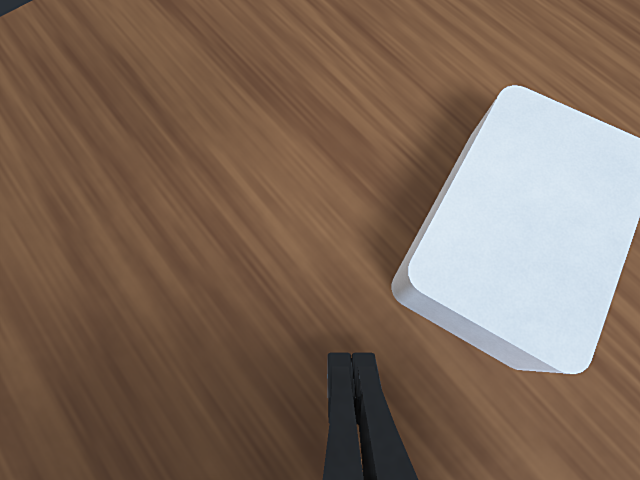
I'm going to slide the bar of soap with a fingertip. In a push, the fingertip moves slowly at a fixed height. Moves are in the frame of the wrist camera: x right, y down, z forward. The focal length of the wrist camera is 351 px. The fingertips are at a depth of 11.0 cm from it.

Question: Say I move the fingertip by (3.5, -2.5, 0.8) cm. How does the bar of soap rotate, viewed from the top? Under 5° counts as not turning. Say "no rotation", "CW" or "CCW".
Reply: no rotation

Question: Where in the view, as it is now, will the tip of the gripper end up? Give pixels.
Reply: (453, 281)

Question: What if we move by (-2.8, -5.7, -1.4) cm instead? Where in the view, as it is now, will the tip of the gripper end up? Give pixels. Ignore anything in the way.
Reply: (250, 175)

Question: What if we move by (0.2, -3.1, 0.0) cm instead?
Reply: (356, 265)
